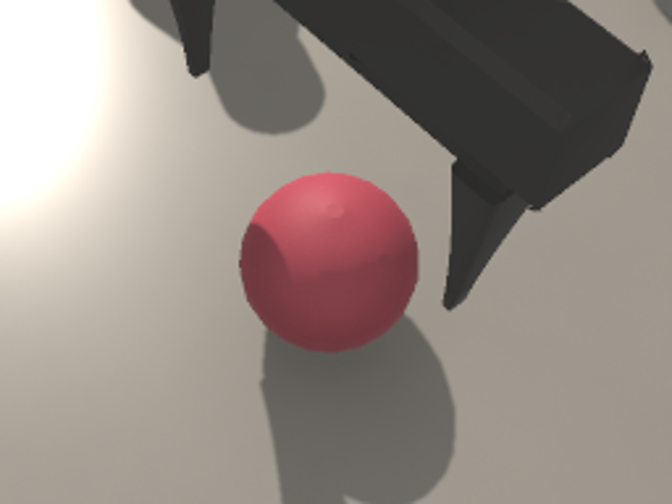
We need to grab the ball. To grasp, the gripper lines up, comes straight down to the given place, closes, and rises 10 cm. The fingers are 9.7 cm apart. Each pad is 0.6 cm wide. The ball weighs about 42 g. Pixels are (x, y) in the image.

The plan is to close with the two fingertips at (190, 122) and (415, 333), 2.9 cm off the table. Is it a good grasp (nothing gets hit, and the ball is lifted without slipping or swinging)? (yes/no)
yes
